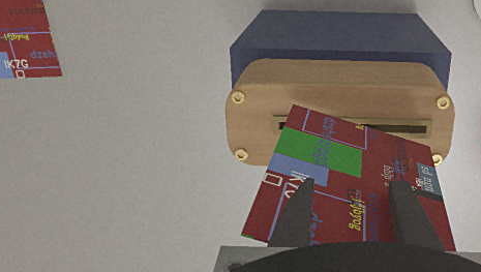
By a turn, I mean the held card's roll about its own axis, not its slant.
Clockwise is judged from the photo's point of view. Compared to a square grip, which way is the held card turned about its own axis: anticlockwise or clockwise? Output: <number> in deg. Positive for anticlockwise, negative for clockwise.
-16
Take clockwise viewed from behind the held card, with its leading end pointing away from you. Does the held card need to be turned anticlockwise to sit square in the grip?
yes
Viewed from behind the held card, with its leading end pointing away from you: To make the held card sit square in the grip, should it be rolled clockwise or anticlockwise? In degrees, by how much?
16° anticlockwise
